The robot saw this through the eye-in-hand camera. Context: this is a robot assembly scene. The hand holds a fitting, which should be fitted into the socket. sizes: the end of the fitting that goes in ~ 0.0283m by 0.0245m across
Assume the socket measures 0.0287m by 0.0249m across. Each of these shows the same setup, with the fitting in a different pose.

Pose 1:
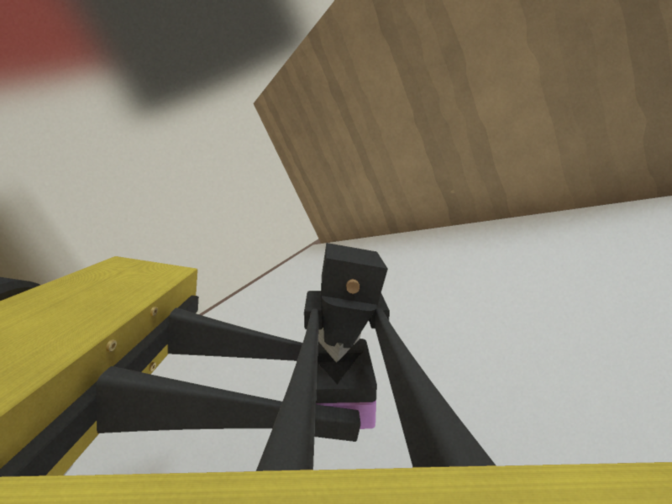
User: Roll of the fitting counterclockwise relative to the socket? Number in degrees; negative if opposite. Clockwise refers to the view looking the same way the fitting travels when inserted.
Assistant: 0
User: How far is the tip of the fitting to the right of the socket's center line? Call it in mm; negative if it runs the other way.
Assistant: -0.3
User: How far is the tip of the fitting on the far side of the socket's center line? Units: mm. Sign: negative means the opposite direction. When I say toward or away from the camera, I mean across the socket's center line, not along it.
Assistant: 3.3
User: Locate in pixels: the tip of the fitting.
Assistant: [335, 344]
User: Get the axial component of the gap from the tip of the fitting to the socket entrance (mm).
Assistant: 7.5

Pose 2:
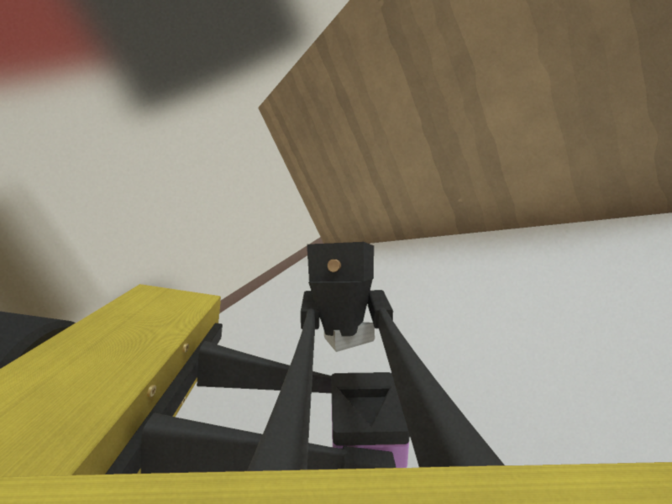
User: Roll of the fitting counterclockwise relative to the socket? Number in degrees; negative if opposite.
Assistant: -18
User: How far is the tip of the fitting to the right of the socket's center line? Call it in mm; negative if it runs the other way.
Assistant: -11.8
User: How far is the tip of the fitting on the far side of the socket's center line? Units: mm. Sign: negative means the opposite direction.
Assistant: -1.2
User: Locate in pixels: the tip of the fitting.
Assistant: [344, 343]
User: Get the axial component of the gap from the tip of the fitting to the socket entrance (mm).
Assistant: 33.3

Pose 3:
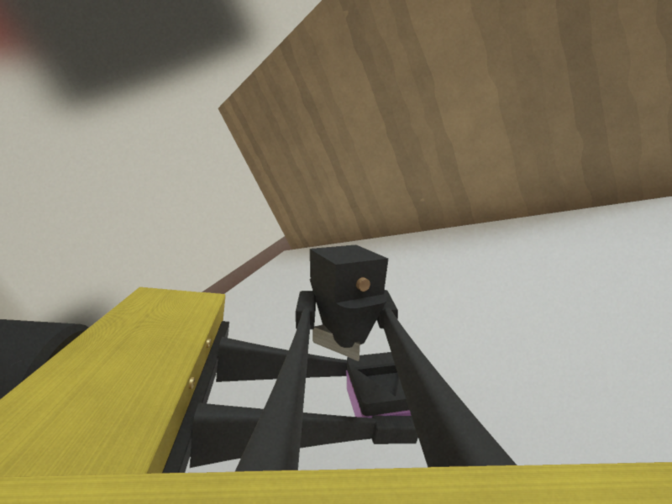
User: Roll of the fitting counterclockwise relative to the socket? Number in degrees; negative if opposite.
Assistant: 17
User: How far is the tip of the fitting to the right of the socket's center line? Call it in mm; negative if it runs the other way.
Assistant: -23.4
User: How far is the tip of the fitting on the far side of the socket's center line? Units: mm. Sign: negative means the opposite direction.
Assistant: -16.3
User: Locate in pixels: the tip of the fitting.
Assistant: [342, 344]
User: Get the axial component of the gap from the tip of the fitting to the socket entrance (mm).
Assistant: 28.2

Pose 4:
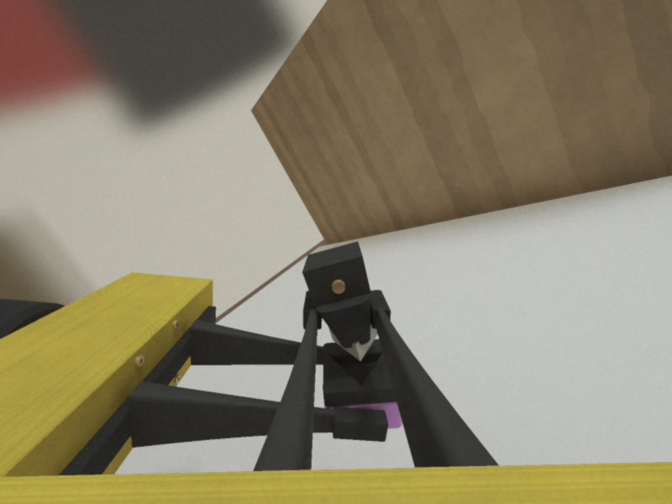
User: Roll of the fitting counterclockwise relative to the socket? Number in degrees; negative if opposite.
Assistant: -2
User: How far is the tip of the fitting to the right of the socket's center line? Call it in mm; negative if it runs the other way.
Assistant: 0.7
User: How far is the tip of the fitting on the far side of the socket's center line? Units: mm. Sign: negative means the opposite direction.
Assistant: 2.2
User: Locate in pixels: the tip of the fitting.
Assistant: [358, 343]
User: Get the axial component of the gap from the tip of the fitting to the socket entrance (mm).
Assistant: 9.9

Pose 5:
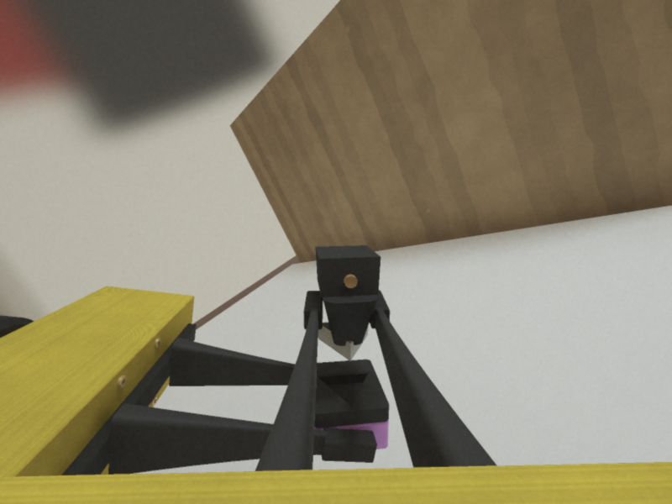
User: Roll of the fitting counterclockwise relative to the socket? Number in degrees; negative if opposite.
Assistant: 0
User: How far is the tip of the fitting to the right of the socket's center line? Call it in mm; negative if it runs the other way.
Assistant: 0.0
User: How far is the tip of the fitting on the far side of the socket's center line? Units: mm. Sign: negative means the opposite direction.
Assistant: 0.0
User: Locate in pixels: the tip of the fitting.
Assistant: [345, 344]
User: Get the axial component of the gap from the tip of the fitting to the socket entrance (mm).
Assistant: 22.2

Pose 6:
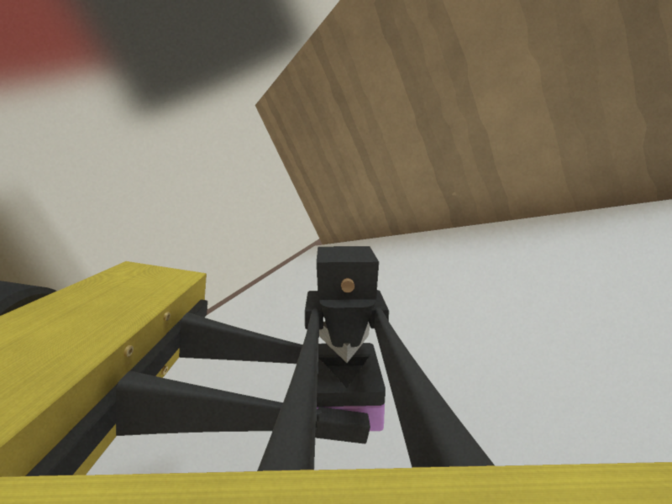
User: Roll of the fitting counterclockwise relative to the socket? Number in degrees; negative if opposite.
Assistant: 0
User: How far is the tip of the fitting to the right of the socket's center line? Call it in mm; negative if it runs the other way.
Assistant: 0.0
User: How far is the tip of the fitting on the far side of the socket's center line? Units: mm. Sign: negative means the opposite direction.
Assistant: 0.0
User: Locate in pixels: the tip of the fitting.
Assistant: [344, 344]
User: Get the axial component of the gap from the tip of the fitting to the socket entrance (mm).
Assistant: 12.1
